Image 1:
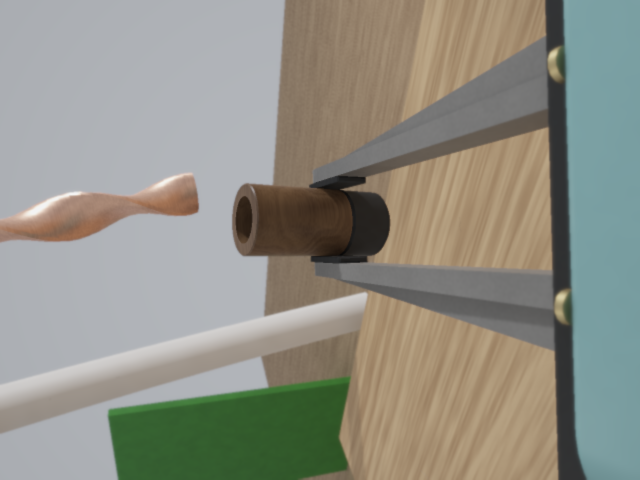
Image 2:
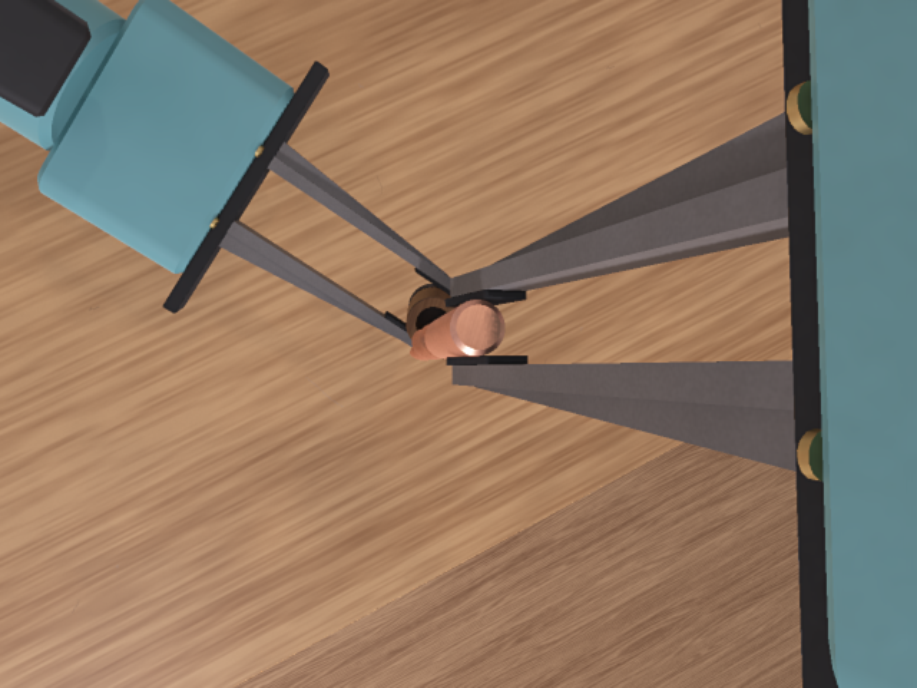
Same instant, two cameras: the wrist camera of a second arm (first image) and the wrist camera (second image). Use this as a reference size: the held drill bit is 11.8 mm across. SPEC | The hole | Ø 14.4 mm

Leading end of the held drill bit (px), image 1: [194, 193]
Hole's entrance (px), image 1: [243, 219]
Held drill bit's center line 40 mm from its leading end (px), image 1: [35, 224]
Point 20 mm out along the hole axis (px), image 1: [175, 217]
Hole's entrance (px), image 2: [433, 324]
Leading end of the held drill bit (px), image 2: [422, 345]
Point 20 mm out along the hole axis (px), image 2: [434, 333]
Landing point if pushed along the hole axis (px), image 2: [422, 337]
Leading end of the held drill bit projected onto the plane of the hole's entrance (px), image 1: [244, 196]

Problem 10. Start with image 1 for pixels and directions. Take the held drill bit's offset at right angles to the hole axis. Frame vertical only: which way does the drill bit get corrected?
Toward the bottom

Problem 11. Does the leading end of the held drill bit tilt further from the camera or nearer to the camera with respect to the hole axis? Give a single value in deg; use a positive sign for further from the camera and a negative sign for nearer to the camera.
4.5

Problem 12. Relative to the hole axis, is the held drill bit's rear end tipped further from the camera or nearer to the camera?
Nearer

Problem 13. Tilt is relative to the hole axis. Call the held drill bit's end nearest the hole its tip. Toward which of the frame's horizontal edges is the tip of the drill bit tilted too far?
Toward the top edge

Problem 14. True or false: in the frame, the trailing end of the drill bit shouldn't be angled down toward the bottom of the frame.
True

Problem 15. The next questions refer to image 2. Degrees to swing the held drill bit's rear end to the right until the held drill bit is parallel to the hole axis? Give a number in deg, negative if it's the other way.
-5.7
